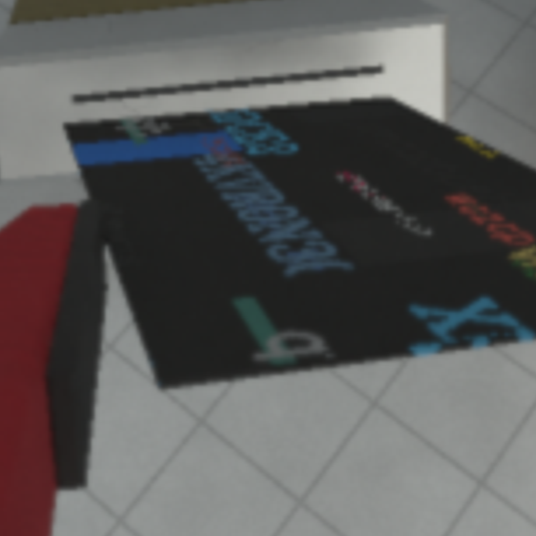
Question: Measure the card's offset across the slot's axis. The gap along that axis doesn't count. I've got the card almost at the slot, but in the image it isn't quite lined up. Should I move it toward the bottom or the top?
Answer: top
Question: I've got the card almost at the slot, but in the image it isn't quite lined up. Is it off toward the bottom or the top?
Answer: bottom
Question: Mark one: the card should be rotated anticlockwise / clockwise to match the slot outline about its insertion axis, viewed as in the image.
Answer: anticlockwise
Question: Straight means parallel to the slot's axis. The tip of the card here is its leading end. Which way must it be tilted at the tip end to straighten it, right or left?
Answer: right
